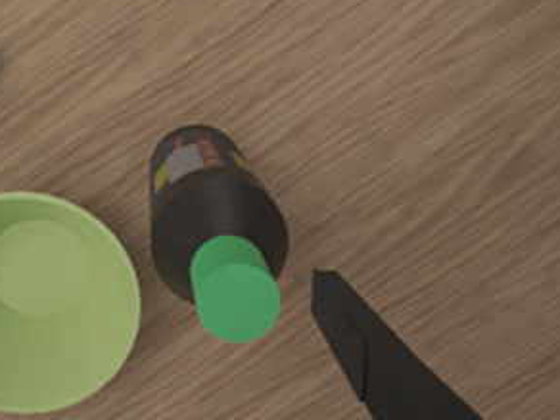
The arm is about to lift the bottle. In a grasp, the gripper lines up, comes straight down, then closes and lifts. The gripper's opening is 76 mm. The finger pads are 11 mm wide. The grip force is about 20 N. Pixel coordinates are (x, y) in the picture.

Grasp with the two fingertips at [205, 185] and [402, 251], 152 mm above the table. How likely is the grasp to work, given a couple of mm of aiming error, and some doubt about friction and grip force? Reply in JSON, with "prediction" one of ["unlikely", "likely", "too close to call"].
{"prediction": "unlikely"}
